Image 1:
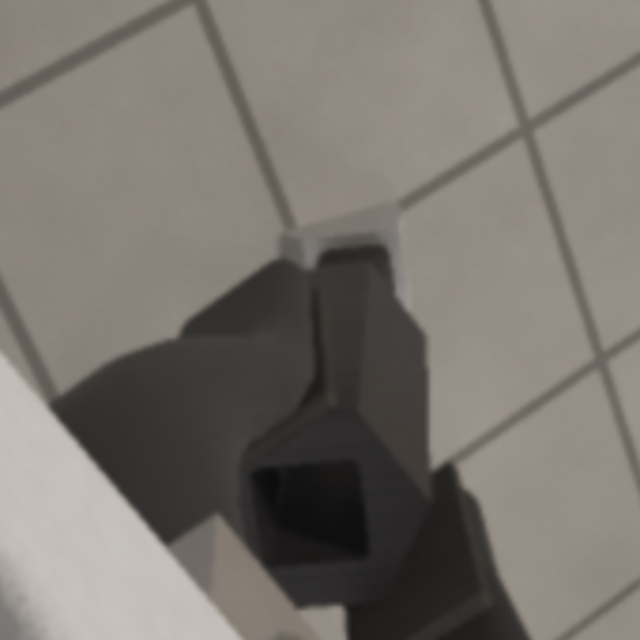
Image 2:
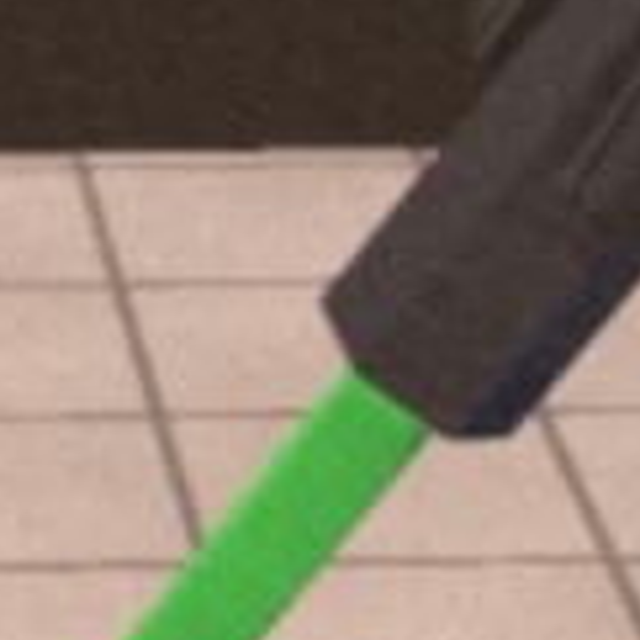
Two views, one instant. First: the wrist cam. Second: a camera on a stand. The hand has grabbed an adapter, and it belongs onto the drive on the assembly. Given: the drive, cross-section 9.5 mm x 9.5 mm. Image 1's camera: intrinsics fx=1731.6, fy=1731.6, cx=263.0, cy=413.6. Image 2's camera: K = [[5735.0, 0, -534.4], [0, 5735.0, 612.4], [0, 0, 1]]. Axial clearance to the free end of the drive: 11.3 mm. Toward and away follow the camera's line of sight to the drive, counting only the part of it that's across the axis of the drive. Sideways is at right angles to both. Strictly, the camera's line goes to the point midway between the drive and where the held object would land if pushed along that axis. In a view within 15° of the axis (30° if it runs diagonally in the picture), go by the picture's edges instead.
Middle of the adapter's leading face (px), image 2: (411, 372)
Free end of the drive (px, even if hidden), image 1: (334, 496)
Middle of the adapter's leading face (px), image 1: (332, 345)
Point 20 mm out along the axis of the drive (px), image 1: (326, 567)
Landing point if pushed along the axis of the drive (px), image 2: (337, 462)

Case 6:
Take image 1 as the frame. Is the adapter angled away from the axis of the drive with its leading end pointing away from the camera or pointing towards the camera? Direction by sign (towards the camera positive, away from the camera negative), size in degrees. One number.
0

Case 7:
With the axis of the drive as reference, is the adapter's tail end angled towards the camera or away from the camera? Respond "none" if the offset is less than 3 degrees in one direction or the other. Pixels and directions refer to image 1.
none
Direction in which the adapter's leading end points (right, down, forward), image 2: [-0.53, 0.71, 0.46]
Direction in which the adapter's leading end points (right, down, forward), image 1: [0.08, -0.36, 0.93]
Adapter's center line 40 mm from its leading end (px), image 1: (313, 486)
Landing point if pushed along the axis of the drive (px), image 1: (336, 314)
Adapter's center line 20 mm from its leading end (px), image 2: (545, 209)
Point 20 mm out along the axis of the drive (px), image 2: (523, 237)
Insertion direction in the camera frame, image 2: [-0.53, 0.71, 0.46]
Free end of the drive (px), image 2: (395, 392)

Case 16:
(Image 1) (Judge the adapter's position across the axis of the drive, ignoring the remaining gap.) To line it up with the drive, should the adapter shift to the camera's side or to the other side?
the other side
